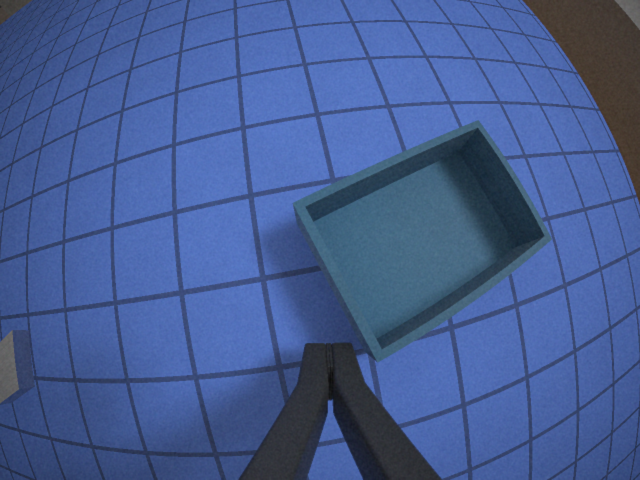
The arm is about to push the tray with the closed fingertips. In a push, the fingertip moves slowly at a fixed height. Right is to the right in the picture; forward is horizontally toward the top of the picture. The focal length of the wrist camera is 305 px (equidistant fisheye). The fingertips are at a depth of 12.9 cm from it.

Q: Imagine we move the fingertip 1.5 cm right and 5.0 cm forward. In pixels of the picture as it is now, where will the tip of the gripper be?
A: (359, 249)

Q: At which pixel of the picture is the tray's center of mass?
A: (427, 233)

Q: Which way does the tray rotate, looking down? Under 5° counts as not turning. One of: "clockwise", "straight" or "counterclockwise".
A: clockwise

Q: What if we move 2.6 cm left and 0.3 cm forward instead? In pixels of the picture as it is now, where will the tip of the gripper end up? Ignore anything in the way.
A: (270, 351)

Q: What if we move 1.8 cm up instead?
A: (330, 367)
